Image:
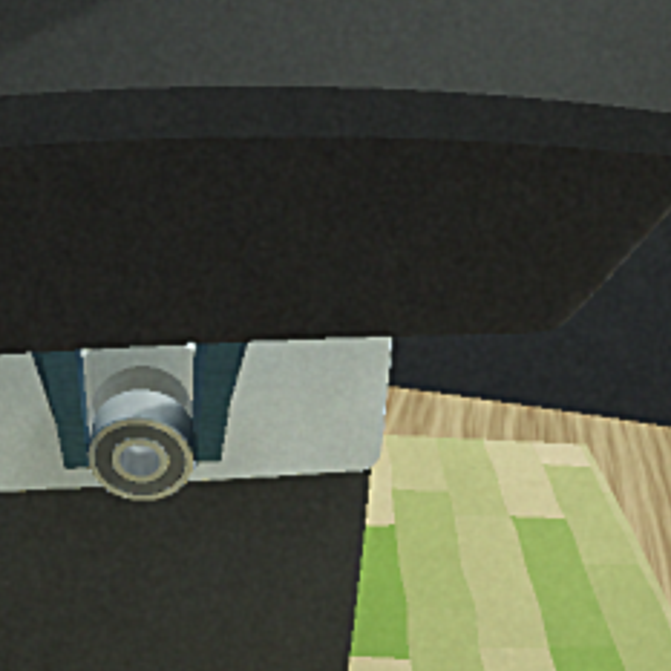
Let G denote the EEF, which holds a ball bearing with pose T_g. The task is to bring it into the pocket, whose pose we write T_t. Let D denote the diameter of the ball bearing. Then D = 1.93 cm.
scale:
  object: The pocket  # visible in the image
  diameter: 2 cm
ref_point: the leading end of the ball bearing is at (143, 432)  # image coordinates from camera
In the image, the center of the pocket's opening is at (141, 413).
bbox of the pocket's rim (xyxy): [90, 366, 191, 457]
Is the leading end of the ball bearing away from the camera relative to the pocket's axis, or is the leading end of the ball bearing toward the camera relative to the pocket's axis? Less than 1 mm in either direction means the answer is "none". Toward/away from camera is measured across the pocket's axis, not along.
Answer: none
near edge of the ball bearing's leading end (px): (138, 390)
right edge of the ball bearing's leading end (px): (194, 432)
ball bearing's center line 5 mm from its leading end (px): (141, 449)
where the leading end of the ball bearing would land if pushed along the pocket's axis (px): (141, 413)
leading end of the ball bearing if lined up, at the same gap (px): (143, 432)
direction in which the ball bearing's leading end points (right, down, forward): [0.03, -0.60, 0.80]
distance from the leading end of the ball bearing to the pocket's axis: 0.1 mm
